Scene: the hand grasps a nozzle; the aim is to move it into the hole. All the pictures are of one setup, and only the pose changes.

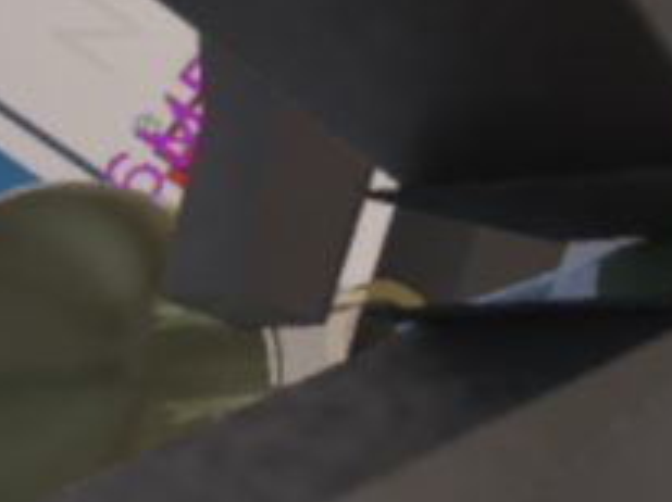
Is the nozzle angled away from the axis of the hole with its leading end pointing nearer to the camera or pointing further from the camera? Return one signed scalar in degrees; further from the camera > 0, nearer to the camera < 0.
9
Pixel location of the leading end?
[397, 333]
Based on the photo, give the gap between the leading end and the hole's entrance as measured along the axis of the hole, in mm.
12 mm

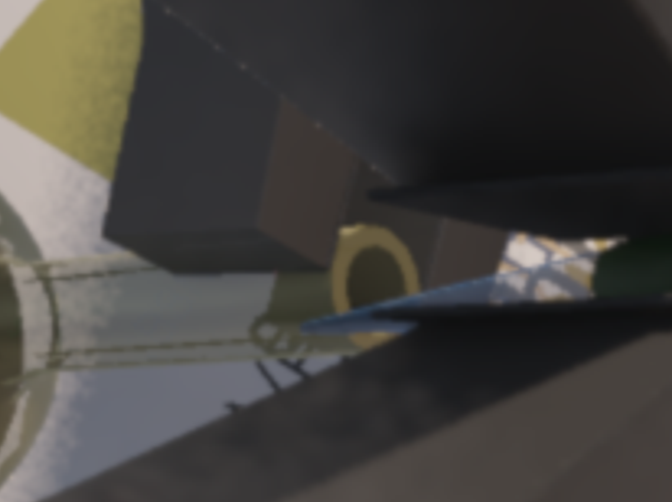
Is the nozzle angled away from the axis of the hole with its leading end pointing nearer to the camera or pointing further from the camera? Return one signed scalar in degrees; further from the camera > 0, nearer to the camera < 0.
20
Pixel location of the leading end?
[305, 328]
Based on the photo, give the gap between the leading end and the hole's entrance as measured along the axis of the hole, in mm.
1 mm

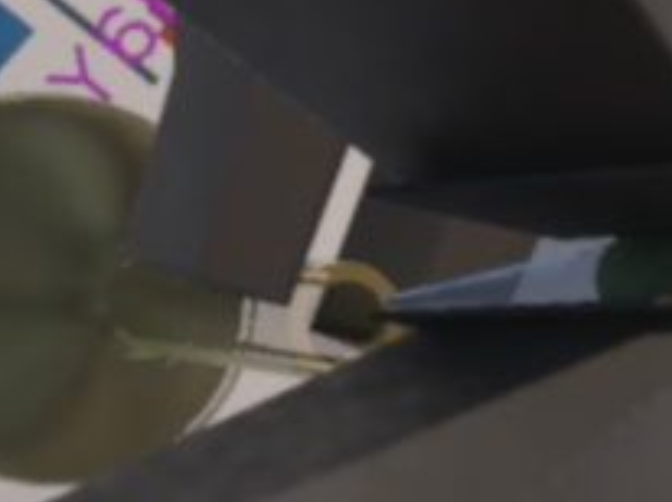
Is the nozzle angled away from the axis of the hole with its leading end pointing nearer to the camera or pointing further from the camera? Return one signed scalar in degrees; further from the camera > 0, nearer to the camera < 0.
9
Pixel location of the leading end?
[389, 302]
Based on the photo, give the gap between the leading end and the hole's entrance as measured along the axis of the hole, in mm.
11 mm

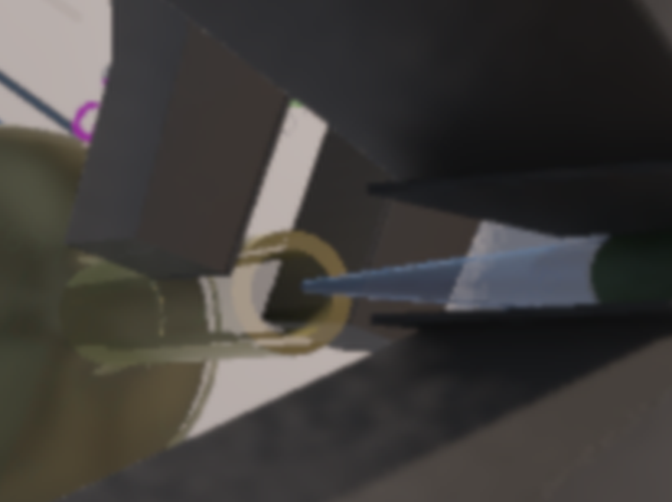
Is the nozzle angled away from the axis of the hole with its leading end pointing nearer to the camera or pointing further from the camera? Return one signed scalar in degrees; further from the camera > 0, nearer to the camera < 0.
0
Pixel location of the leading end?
[307, 286]
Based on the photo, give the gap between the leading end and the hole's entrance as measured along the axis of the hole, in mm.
13 mm

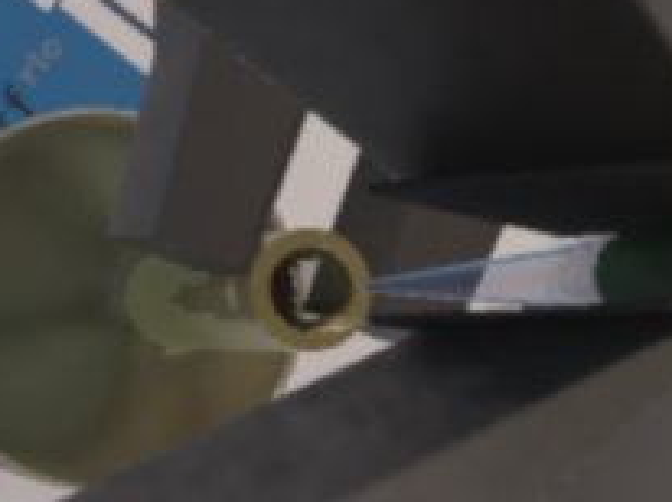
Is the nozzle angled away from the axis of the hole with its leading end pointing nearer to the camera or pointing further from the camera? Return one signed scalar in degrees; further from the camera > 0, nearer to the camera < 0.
0
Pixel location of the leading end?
[371, 286]
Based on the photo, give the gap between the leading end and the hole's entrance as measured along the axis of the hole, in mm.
15 mm

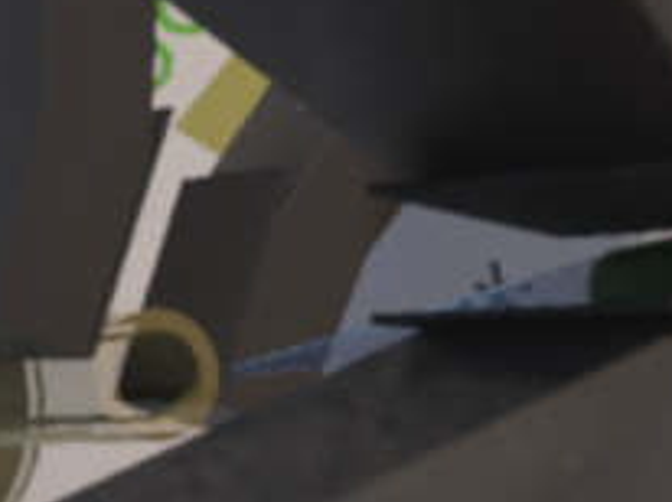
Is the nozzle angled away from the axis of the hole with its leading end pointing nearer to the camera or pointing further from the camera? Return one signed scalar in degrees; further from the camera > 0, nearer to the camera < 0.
-1
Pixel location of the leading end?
[236, 371]
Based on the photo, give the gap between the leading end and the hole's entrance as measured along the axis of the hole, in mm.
14 mm

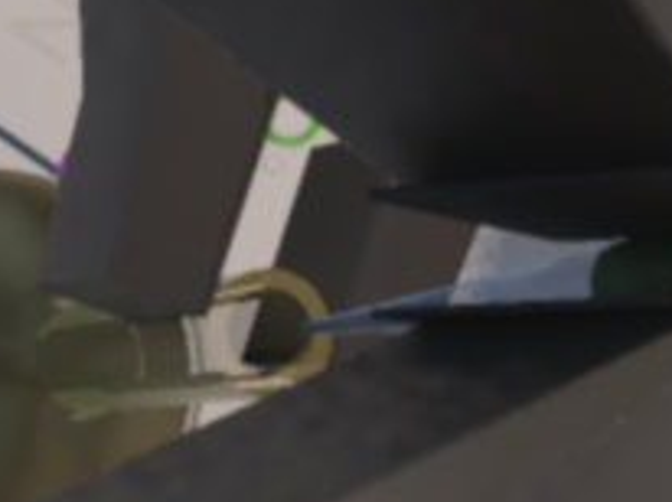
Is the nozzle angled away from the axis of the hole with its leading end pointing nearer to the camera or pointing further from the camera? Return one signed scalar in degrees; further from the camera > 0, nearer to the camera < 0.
0
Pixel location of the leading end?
[305, 328]
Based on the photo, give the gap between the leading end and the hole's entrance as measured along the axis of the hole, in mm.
8 mm

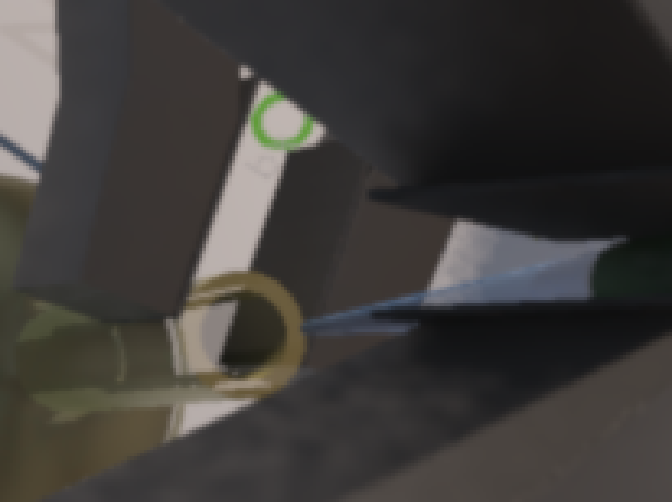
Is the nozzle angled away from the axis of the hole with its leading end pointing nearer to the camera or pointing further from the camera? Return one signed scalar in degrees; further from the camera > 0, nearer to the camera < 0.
0
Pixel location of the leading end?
[305, 328]
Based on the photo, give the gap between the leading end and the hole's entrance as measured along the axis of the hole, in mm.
11 mm
